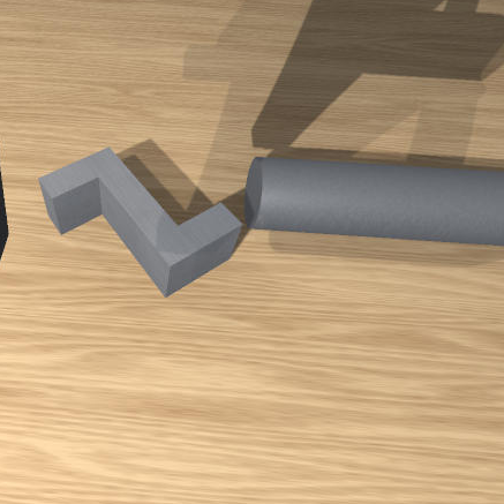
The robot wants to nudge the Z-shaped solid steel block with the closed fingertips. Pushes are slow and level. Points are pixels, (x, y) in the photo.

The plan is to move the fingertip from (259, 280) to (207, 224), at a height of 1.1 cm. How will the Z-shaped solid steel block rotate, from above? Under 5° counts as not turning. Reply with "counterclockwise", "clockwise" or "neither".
counterclockwise
